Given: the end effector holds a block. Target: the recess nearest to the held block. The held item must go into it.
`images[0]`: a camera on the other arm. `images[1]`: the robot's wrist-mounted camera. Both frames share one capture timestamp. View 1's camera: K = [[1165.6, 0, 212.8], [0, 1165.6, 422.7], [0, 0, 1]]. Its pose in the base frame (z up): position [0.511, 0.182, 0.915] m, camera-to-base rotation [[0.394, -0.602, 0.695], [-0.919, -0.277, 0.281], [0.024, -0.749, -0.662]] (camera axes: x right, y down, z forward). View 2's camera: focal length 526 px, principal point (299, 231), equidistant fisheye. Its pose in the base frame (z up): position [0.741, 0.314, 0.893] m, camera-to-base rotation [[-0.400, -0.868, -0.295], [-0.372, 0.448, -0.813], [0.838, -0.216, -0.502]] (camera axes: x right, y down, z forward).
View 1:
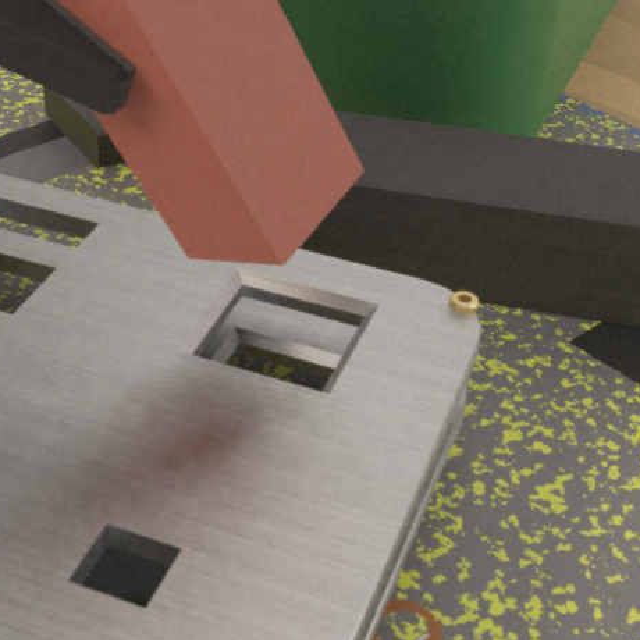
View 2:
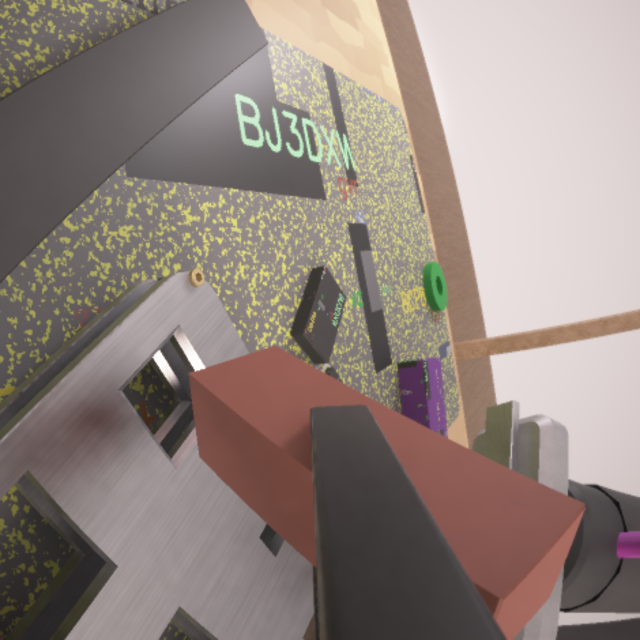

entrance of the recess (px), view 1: (280, 326)
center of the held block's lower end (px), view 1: (275, 217)
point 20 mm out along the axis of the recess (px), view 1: (287, 233)
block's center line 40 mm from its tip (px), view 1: (156, 12)
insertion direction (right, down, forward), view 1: [-0.02, 0.75, 0.66]
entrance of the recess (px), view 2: (176, 396)
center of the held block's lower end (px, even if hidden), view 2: (236, 401)
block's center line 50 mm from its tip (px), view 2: (384, 509)
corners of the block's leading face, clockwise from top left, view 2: (189, 373), (272, 346), (276, 423), (199, 454)
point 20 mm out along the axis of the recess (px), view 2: (232, 394)
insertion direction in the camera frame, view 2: [-0.84, 0.22, 0.50]
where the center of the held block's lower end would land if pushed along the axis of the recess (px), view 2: (172, 402)
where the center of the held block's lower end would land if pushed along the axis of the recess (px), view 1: (268, 323)

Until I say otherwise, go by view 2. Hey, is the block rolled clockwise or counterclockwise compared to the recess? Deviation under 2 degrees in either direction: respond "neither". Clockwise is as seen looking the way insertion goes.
clockwise

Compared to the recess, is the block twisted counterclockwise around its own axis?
no

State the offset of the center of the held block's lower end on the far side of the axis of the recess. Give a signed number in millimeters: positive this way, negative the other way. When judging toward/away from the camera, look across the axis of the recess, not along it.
-1.7

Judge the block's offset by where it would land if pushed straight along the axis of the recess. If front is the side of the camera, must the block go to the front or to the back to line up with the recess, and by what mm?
To the back, 1.7 mm.

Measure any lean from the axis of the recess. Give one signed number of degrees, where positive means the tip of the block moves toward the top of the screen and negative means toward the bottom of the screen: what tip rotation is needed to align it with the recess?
-25.7

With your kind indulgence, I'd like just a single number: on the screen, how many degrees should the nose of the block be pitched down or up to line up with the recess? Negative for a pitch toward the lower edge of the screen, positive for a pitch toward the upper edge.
-25.7°

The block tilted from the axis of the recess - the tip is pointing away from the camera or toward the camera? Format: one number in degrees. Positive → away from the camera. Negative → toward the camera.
16.4

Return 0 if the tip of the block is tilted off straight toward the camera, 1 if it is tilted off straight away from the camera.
1
